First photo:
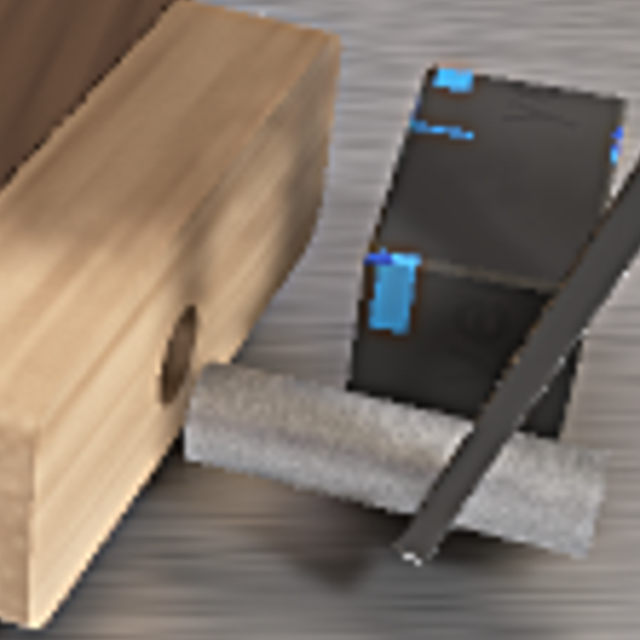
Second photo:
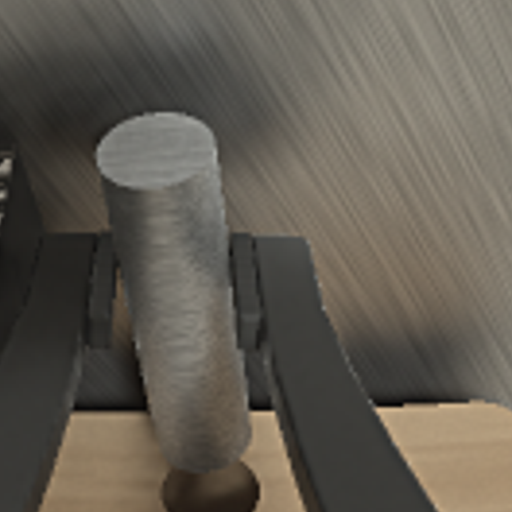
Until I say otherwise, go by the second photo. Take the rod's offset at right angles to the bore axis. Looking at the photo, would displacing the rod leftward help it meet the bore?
No
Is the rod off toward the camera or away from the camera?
away from the camera
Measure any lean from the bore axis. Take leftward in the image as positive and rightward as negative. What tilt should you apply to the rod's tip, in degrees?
5°
